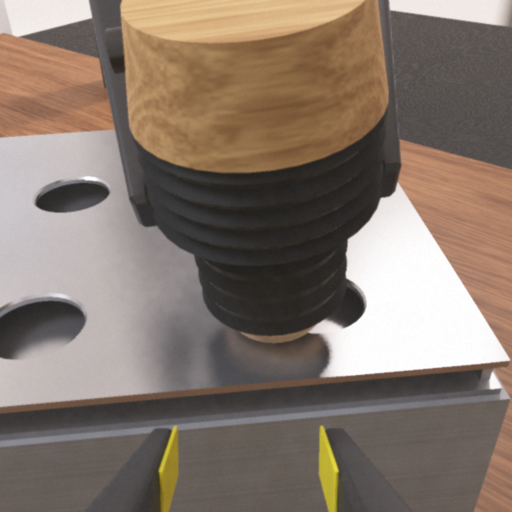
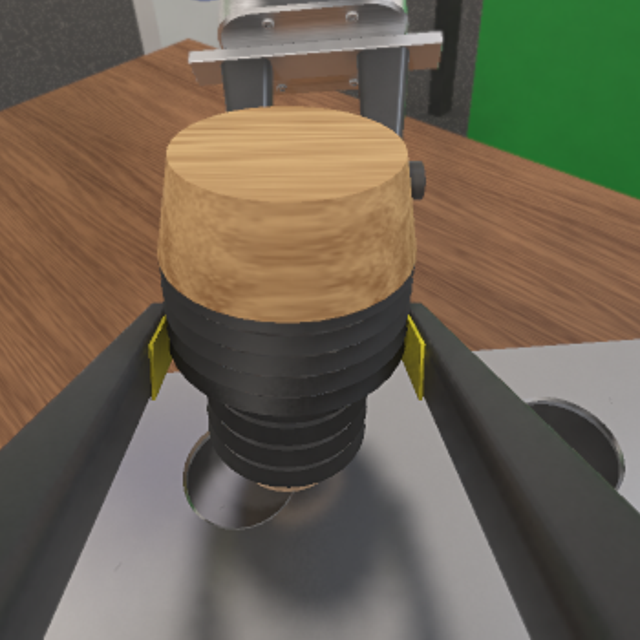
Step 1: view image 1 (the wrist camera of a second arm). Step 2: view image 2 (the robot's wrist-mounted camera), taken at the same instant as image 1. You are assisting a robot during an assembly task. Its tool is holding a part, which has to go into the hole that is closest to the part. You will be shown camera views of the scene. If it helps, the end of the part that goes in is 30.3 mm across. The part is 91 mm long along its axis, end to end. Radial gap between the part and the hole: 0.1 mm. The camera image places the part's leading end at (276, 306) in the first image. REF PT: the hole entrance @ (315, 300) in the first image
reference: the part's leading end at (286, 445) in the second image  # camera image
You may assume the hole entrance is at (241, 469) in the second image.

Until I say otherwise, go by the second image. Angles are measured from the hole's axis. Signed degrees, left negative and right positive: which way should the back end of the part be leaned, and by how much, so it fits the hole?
-5°

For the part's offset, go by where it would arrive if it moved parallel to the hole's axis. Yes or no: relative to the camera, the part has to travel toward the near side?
Yes

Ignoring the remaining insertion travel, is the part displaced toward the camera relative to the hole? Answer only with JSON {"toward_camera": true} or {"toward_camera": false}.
{"toward_camera": false}

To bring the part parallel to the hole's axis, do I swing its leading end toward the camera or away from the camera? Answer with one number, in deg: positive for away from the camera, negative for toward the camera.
7

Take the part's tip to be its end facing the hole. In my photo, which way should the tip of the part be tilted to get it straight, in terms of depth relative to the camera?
Away from the camera
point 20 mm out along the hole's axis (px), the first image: (317, 245)
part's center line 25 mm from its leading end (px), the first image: (270, 243)
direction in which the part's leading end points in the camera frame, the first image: [0.10, 0.68, 0.73]
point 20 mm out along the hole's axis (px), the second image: (232, 426)
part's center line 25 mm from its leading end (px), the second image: (286, 378)
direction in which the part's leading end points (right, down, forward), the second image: [0.00, 0.89, 0.46]
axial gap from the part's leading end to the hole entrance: 2.4 mm
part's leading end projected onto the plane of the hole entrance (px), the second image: (287, 450)
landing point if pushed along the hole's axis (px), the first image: (276, 313)

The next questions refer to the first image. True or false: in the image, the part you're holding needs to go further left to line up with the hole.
False
